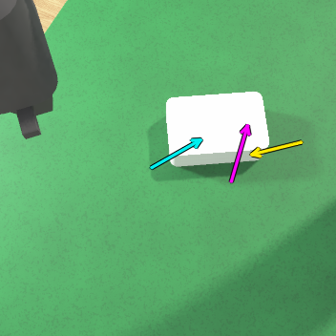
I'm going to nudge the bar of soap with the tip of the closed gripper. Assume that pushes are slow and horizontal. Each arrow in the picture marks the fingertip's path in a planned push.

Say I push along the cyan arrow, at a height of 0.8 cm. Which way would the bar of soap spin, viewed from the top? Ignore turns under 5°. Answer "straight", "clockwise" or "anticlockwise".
straight

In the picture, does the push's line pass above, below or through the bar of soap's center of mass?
Through it

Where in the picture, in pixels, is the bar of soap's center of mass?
(215, 129)

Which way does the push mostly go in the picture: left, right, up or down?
right

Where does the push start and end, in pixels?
From (151, 167) to (200, 139)
